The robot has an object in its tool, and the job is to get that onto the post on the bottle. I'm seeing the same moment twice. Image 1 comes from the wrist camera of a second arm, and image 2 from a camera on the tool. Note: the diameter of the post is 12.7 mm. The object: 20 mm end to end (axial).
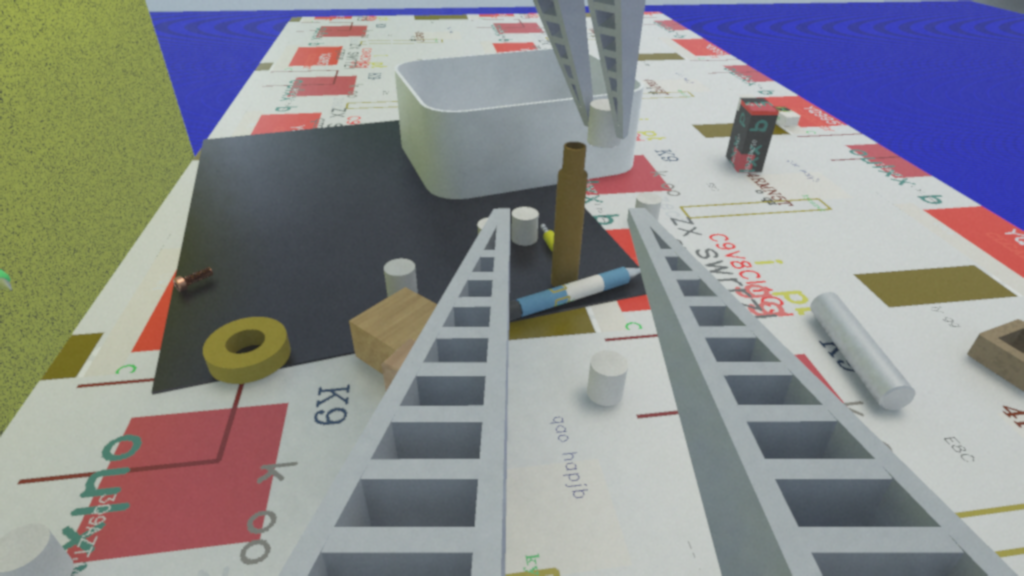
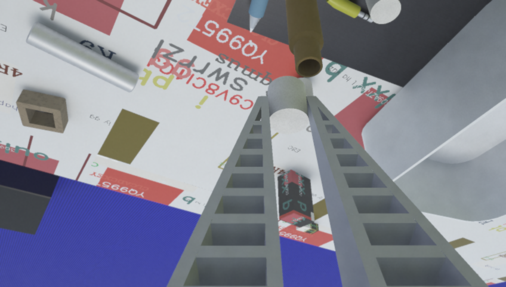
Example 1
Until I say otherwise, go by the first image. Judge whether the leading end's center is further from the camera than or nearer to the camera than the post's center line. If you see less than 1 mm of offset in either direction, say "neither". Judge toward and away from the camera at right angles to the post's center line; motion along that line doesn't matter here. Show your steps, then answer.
The first image: leading end at x=603, y=141, post at x=575, y=145
The second image: leading end at x=286, y=89, post at x=309, y=67
Let g be the gap along the axis, d the offset away from the first image's camera, and s the offset to the right in the first image
s ≈ 15.2 mm
In the first image it looks 2.8 mm out along the axis: 0.93 g + 0.38 d - 0.01 s = 2.8
In the second image it looks -12.1 mm across the axis (right is positive): 0.46 d - 0.89 s = -12.1
Solving: g = 1.9 mm, d = 3.1 mm
Final answer: Further

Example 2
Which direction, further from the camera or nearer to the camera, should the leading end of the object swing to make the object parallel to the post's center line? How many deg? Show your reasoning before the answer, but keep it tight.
If it were straight, the object would be seen about 68° from end-on
It's seen about 68° from end-on
Its rear end leans 68 - 68 = 0°
Final answer: 0 deg

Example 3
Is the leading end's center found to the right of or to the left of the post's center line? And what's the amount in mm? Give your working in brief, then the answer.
Leading end at x=603, y=141, post at x=575, y=145
Gap along the axis ≈ 1.9 mm
Pushed straight on, it lands at x=603, y=145
Its miss has a component of 28.0 px to the right
Scale that way ≈ 1.84 px/mm
Offset = 28.0 / 1.84 = 15.2 mm
Final answer: 15.2 mm right
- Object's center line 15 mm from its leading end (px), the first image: x=606, y=114
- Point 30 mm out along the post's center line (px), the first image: x=579, y=90
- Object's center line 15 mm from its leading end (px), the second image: x=287, y=112
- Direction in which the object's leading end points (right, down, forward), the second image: [0.01, -0.81, 0.59]
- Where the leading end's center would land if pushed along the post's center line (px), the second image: x=286, y=86

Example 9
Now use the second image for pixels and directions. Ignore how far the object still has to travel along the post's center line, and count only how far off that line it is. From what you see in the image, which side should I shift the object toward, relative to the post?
The right
